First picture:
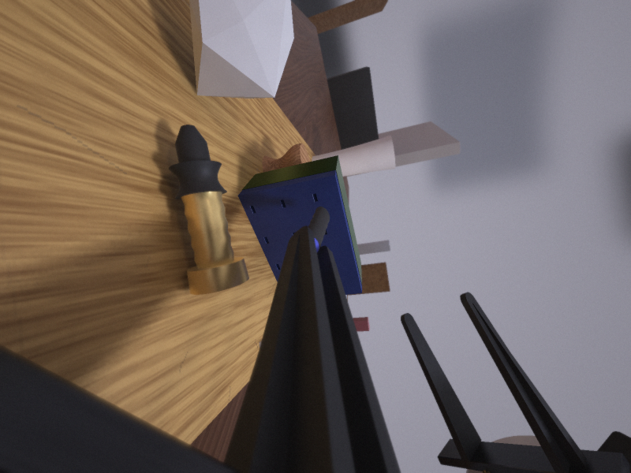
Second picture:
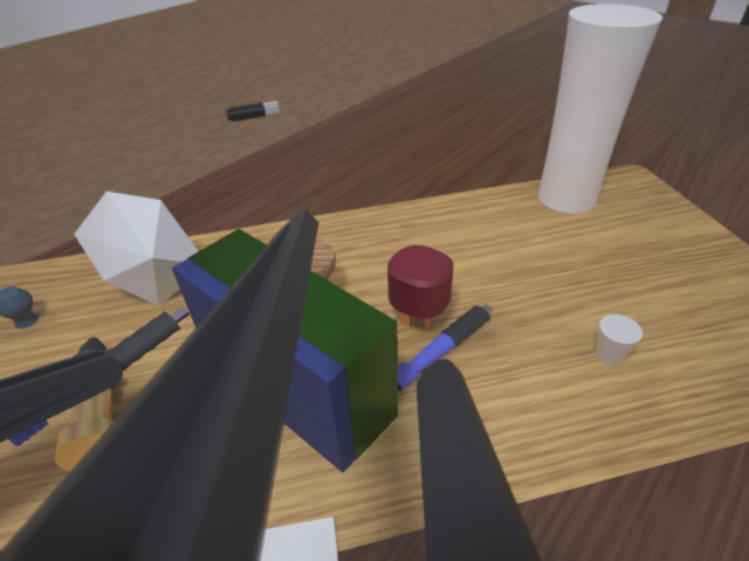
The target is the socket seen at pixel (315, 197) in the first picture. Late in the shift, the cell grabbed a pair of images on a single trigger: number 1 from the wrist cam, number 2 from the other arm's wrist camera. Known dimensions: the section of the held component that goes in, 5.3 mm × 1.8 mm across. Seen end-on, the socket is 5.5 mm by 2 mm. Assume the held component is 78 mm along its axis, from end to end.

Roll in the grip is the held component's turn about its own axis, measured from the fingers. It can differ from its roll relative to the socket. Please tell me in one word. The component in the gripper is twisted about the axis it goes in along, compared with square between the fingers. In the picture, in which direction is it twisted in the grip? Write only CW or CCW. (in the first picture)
CW
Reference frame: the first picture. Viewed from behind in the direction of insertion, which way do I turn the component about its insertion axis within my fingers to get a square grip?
Anticlockwise
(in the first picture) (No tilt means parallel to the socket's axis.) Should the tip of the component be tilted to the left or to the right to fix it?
The tip should be tilted to the left.
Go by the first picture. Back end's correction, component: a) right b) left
a
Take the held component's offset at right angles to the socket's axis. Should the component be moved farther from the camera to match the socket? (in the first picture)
No
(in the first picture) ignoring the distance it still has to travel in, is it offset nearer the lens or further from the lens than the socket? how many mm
further from the lens, 3.3 mm
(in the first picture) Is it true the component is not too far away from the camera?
No
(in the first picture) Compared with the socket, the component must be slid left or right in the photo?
Left
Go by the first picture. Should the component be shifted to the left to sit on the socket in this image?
Yes
